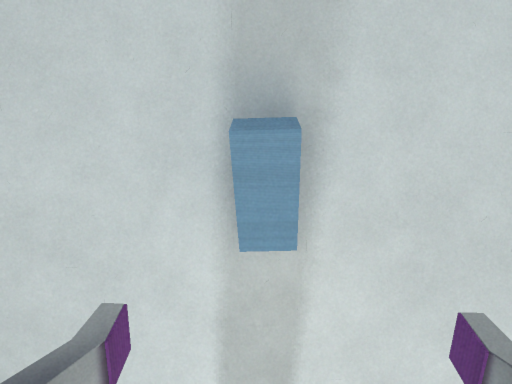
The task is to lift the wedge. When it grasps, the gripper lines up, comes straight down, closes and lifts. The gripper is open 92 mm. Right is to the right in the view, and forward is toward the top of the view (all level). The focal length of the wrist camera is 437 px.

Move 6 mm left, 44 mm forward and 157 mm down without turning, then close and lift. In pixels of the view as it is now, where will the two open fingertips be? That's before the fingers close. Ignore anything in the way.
[189, 98] and [345, 102]

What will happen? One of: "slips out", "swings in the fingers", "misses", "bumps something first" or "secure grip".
misses
